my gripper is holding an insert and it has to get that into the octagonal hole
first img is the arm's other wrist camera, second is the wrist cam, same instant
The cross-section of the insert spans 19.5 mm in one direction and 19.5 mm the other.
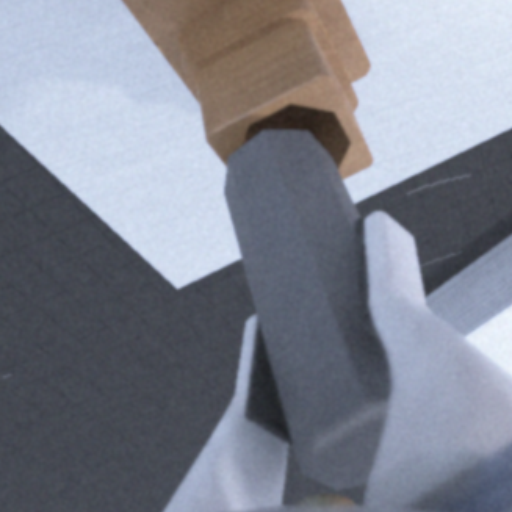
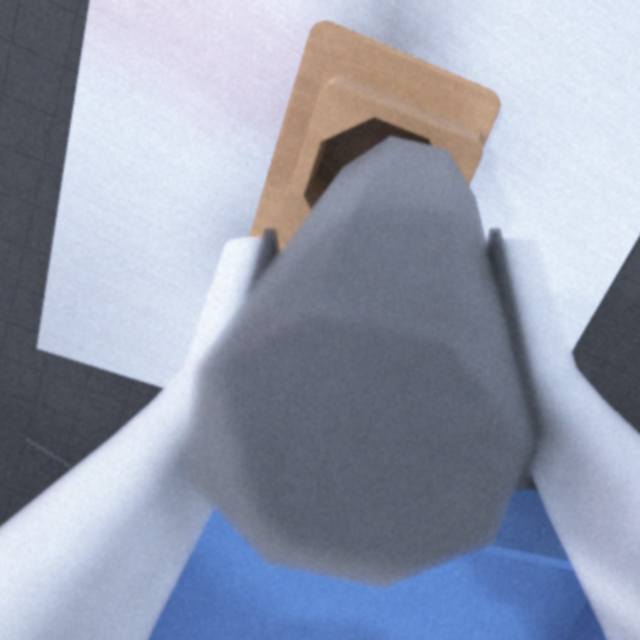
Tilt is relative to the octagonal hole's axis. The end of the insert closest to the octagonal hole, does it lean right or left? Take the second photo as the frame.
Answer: It leans right.
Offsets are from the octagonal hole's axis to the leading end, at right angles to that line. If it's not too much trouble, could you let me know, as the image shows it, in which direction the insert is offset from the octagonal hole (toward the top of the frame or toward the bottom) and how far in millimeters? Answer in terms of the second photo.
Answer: Toward the bottom of the frame, 1.5 mm
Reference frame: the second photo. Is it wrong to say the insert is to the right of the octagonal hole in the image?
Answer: No
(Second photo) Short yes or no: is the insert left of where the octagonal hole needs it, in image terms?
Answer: No
